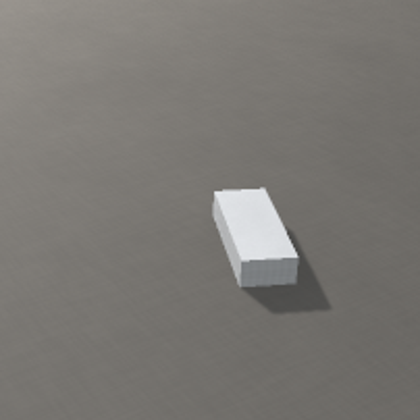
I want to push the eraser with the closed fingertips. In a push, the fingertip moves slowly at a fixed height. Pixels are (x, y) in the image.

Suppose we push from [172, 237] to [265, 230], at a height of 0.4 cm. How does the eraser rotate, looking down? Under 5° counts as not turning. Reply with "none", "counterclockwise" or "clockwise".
clockwise
